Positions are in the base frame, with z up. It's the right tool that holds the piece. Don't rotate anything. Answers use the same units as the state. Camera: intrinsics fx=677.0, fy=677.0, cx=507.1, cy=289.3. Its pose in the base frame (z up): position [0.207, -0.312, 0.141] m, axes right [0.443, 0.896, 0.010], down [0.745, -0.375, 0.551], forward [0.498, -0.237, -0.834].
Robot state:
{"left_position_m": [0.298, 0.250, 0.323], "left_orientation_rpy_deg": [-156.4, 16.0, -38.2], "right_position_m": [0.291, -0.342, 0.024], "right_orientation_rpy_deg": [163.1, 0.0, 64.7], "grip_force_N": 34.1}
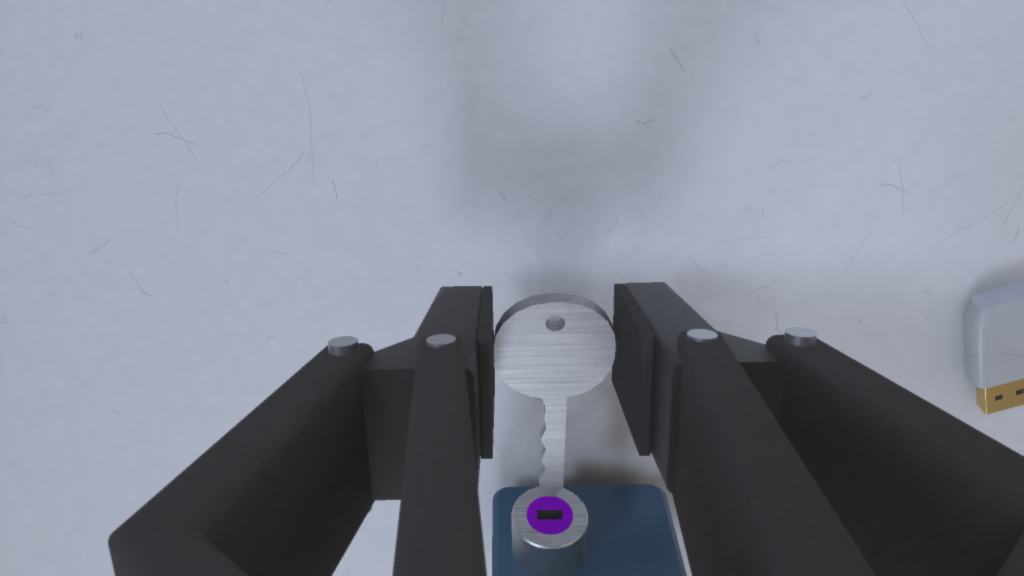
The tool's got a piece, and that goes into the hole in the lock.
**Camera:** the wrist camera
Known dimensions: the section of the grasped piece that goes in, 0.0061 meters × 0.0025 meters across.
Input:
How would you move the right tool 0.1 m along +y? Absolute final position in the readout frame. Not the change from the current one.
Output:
[0.291, -0.242, 0.024]
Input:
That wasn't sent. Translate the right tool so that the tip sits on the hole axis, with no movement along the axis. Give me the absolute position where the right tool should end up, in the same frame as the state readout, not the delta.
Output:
[0.291, -0.342, 0.024]
